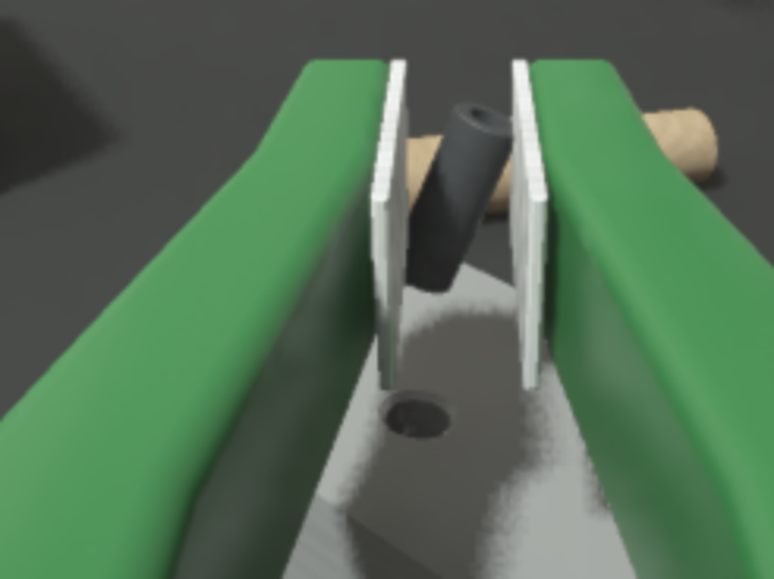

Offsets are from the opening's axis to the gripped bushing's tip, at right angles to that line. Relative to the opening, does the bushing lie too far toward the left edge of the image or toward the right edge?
It lies too far toward the left edge.
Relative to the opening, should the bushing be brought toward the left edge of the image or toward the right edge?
It should be brought toward the right edge.
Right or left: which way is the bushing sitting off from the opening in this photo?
left
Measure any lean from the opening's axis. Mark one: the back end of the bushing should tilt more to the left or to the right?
left
